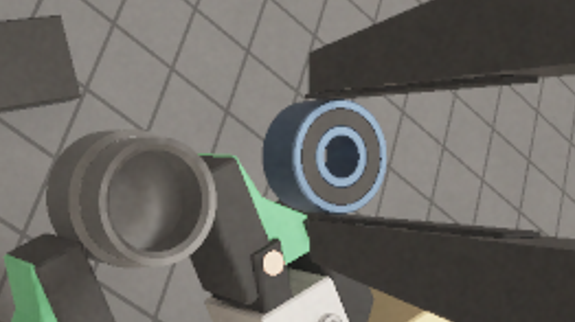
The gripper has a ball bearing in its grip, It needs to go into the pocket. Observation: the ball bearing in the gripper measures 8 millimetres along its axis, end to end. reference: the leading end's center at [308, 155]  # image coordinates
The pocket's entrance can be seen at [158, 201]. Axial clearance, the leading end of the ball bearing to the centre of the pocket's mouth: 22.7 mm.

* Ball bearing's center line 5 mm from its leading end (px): [328, 156]
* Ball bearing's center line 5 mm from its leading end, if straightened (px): [327, 155]
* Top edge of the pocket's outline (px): [161, 149]

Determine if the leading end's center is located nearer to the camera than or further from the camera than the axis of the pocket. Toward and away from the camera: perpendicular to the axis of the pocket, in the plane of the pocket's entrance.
Further

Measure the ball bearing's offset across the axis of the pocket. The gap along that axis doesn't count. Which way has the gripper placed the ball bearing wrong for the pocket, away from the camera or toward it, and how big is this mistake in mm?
Away from the camera, 14.8 mm.
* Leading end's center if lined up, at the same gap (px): [223, 207]
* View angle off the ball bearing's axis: 36 degrees

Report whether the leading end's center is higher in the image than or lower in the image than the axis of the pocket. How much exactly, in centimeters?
Higher, 0.85 cm
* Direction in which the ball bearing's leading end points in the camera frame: [-0.39, 0.02, 0.92]

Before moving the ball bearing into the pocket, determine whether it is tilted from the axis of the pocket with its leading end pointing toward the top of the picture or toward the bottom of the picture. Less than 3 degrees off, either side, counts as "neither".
neither
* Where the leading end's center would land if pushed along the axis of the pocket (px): [236, 155]
